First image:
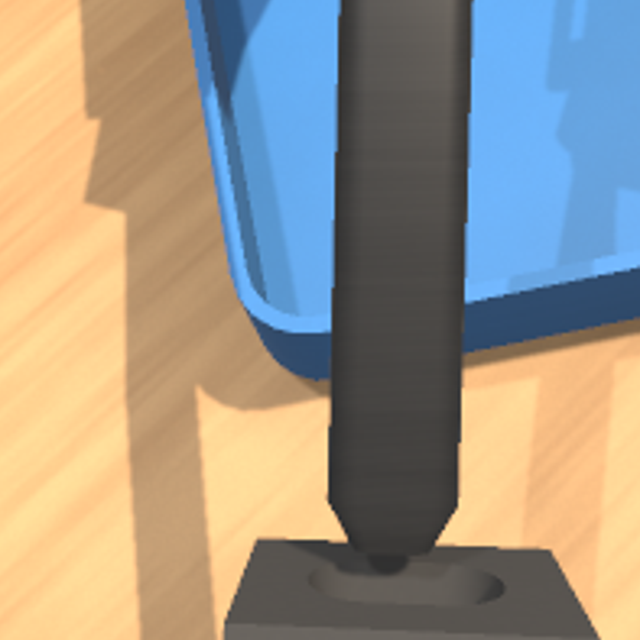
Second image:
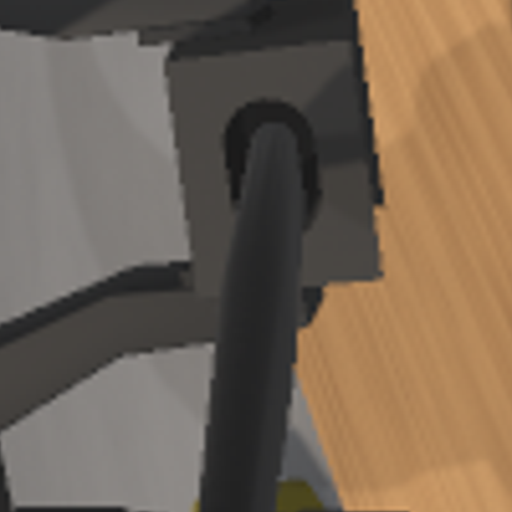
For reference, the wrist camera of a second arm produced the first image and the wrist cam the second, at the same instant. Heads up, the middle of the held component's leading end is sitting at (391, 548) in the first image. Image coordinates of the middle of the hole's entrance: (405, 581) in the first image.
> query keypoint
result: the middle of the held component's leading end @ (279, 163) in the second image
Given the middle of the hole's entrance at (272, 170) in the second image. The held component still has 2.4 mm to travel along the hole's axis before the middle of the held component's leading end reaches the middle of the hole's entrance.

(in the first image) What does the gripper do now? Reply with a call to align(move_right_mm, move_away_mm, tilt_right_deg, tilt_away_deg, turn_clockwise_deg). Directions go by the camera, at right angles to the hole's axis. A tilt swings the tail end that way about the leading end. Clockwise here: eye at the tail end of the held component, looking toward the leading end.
align(1.3, -0.9, 0, 0, 0)
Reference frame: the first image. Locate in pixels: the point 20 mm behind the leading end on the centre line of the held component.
(397, 313)
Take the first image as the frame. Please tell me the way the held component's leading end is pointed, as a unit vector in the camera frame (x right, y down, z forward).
[-0.02, 1.00, 0.04]
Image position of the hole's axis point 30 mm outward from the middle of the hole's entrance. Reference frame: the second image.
(264, 245)
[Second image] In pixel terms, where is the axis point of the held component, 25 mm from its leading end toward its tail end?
(271, 224)
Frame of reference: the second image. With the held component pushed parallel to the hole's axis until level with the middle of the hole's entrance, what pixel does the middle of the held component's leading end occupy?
(279, 158)
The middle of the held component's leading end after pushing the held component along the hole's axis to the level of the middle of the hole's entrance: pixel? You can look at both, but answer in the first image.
(390, 577)
